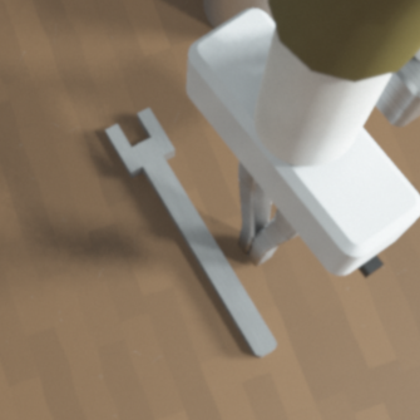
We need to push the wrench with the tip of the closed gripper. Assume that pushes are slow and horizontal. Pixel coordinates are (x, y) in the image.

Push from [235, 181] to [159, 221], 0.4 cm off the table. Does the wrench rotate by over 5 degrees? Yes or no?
Yes
